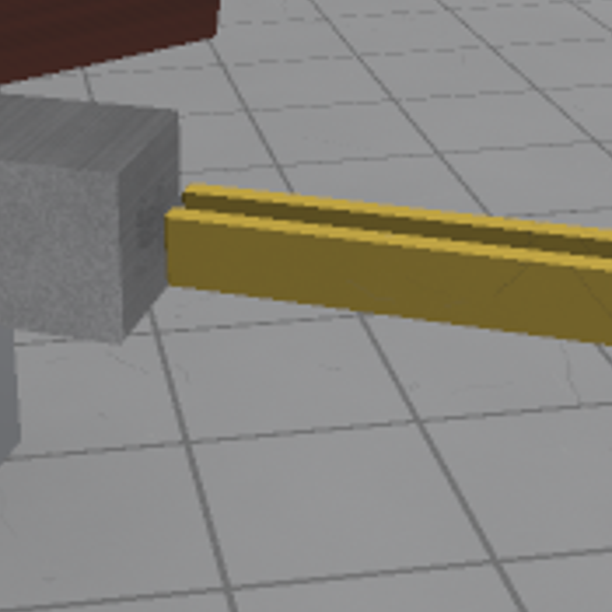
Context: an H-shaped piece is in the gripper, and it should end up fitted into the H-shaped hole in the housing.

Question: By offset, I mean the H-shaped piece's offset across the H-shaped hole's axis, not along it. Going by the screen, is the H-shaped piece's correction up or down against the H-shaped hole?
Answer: The correction is up on the screen.

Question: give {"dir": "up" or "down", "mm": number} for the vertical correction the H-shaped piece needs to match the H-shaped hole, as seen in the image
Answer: {"dir": "up", "mm": 0.7}

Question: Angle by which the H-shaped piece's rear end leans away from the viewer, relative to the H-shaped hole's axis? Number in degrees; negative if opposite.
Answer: 0

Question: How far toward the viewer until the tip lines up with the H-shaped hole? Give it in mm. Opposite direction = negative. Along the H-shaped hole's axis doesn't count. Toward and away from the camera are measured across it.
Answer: -1.5

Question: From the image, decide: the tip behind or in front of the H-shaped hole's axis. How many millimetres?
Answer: In front, 1.5 mm

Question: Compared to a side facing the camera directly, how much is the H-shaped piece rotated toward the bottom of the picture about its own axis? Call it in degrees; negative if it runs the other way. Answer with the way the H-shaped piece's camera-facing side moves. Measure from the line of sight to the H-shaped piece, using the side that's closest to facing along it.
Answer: 30
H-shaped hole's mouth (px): [152, 224]
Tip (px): [176, 233]
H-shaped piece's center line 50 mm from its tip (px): [575, 282]
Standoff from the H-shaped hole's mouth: 4.0 mm
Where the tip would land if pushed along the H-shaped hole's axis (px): [147, 229]
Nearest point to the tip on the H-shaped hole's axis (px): [181, 228]
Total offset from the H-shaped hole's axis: 1.6 mm
